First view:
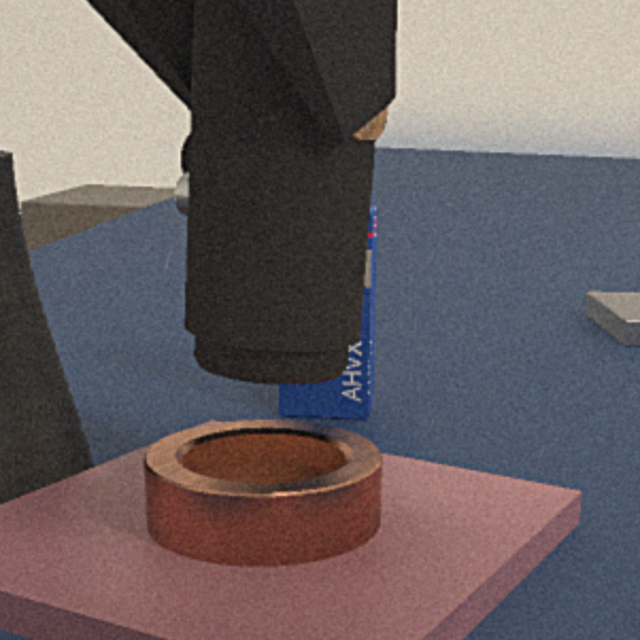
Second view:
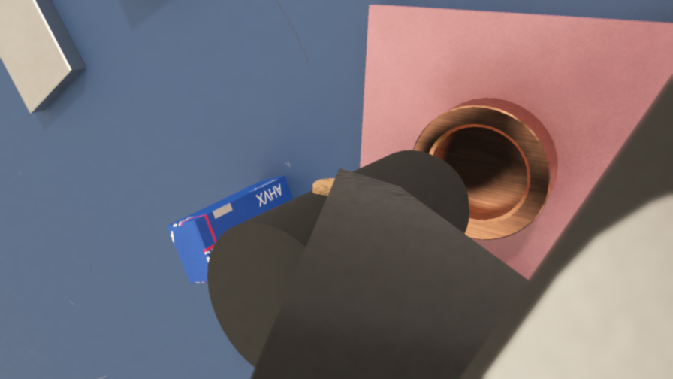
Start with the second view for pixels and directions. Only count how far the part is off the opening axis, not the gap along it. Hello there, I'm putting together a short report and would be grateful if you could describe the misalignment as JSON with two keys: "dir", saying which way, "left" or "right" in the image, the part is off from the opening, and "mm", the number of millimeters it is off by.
{"dir": "left", "mm": 10.8}
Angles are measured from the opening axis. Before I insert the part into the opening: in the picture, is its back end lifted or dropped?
Lifted
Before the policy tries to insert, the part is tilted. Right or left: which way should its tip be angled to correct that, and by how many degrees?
Left, 2 degrees
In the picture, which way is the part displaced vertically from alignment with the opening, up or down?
Down
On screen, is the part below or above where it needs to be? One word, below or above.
below
